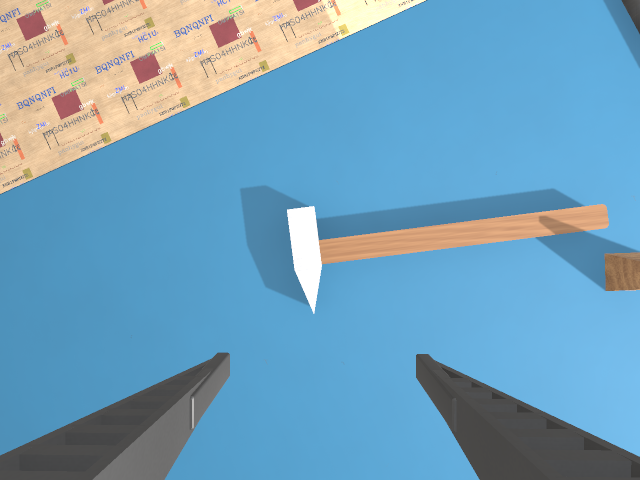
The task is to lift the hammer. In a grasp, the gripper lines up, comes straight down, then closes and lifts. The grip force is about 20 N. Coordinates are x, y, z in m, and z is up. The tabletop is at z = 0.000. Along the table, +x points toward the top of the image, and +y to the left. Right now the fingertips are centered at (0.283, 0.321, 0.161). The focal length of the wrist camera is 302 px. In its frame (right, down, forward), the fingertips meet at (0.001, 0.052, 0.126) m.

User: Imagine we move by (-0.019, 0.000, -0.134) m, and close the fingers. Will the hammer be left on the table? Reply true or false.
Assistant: true

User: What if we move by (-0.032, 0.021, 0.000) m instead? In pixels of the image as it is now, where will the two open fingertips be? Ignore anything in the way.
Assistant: (180, 440) and (364, 442)

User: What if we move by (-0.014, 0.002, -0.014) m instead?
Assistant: (234, 381) and (401, 382)

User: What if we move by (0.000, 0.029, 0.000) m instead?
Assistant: (160, 364) and (345, 365)

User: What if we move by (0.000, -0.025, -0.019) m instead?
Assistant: (295, 348) and (456, 349)
